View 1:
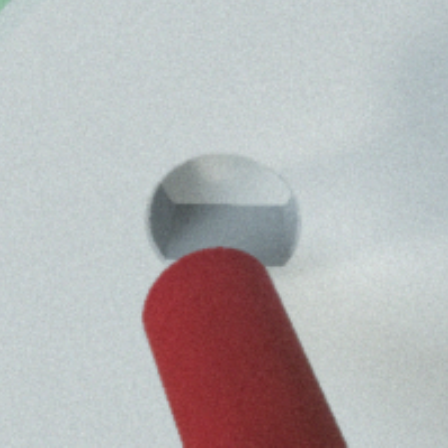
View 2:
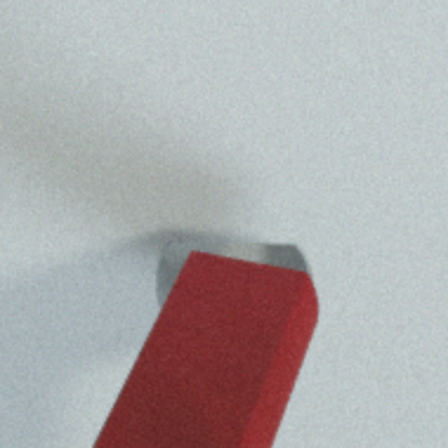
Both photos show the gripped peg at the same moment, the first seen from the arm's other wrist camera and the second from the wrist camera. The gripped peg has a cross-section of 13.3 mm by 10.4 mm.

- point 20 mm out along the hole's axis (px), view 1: [210, 348]
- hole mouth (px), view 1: [223, 222]
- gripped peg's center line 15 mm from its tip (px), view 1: [248, 407]
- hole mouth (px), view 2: [232, 287]
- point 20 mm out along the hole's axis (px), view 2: [244, 427]
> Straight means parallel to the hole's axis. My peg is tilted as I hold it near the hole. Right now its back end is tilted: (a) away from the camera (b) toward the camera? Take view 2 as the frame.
b
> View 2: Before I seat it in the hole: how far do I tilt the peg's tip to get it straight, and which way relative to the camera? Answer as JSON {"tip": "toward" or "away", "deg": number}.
{"tip": "toward", "deg": 3.2}
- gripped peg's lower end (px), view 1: [208, 306]
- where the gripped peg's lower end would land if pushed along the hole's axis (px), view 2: [243, 248]
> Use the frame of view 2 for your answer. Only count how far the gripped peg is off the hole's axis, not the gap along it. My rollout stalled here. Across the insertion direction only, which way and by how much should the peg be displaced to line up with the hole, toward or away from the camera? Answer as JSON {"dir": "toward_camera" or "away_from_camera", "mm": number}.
{"dir": "away_from_camera", "mm": 4}
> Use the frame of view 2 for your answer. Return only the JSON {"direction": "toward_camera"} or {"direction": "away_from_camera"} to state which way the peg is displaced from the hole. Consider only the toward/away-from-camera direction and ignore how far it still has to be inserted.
{"direction": "toward_camera"}
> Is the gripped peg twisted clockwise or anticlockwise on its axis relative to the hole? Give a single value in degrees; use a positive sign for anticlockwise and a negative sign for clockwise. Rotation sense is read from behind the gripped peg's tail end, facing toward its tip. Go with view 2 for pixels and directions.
0.0
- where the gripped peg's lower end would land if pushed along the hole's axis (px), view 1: [213, 260]
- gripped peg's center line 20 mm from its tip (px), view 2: [190, 432]
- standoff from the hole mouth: 8 mm
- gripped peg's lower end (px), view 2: [248, 297]
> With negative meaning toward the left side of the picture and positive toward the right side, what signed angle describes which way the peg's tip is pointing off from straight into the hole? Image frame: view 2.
+17.2°
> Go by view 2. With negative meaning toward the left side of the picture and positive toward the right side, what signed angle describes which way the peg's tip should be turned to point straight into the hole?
-17.2°
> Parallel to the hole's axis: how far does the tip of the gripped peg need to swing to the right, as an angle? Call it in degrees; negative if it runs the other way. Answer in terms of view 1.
+17.5
